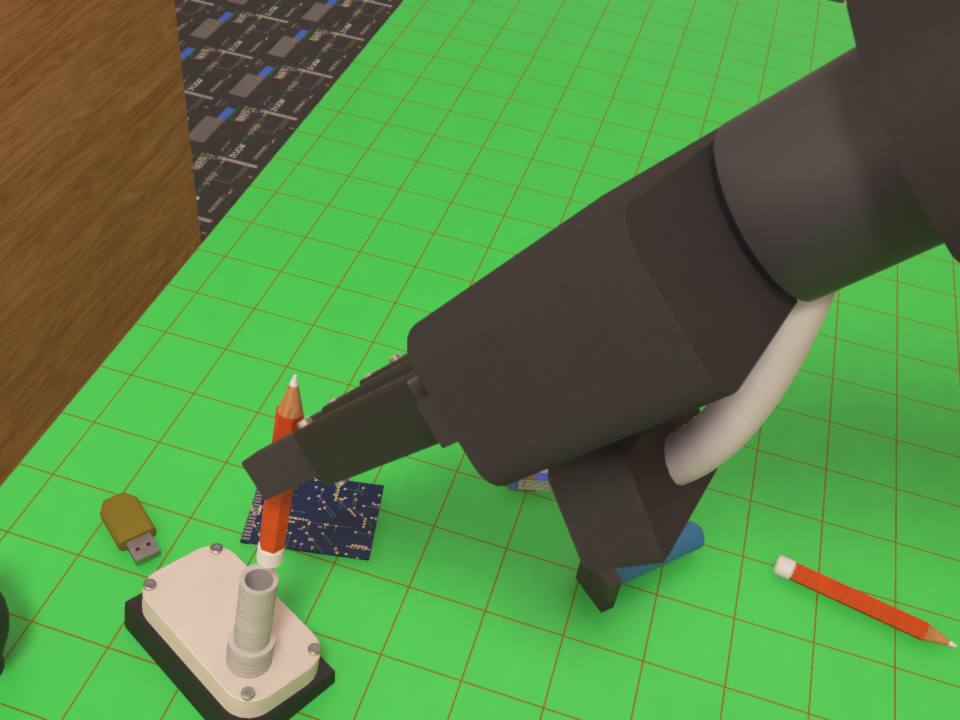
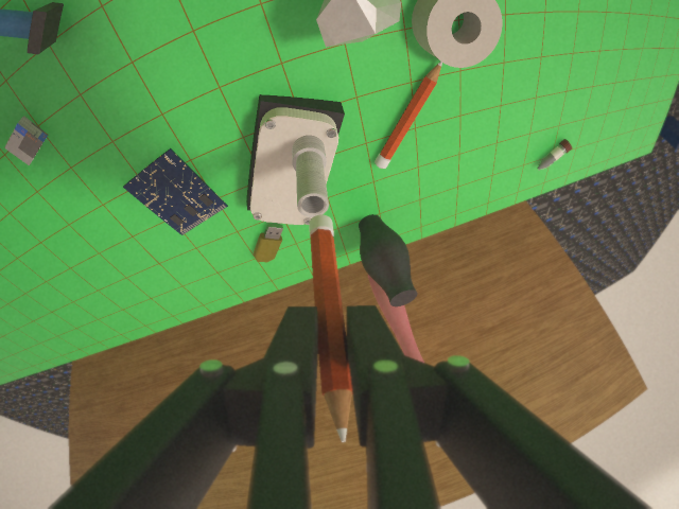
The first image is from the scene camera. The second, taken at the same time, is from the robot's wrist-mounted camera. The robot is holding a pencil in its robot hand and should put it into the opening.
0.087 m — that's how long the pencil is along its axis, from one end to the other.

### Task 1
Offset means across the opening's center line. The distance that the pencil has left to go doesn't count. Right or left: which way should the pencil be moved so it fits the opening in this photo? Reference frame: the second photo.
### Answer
left
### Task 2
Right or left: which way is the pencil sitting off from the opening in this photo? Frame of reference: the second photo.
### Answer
right
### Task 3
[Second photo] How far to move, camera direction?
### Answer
4.7 mm away from the camera.
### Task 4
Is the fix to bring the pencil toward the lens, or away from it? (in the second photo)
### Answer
Away from the lens, 4.7 mm.
